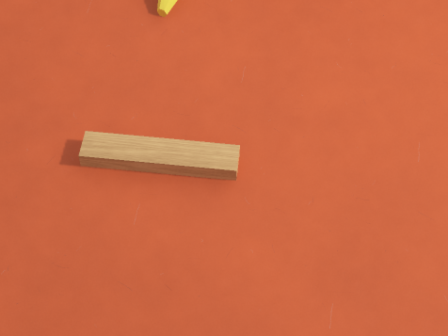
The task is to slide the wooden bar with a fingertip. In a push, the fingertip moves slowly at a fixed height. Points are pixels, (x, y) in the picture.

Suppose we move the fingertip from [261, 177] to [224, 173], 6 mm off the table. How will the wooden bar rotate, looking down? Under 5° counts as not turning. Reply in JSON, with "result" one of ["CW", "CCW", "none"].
{"result": "none"}
